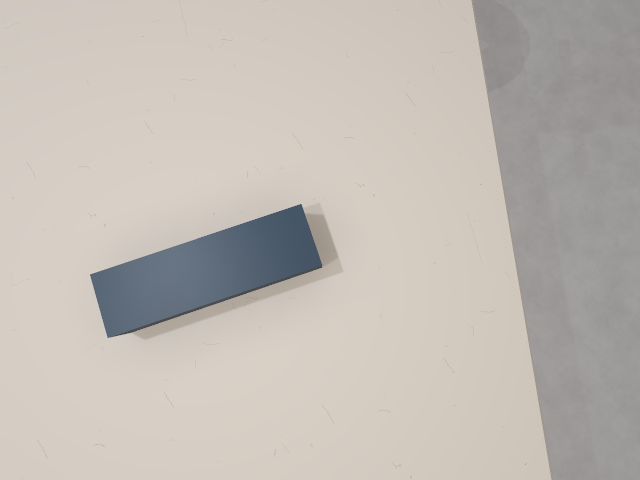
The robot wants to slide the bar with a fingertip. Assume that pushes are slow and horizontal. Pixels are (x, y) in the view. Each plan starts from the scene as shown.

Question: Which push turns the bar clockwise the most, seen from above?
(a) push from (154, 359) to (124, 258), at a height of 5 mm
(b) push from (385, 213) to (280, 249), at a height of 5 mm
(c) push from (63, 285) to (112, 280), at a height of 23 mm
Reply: (a)

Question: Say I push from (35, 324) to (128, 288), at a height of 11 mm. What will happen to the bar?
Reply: It slides along with almost no turn.

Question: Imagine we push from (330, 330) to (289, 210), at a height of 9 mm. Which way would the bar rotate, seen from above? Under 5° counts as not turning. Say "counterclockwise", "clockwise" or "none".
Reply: counterclockwise

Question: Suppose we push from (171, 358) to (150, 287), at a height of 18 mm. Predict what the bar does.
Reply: It slides, and turns clockwise by about 25° (seen from above).

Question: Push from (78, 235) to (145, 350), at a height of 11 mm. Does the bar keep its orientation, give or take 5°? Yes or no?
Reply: No

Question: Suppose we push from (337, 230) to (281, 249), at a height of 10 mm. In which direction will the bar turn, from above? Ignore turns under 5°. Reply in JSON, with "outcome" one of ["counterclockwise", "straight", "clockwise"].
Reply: {"outcome": "straight"}
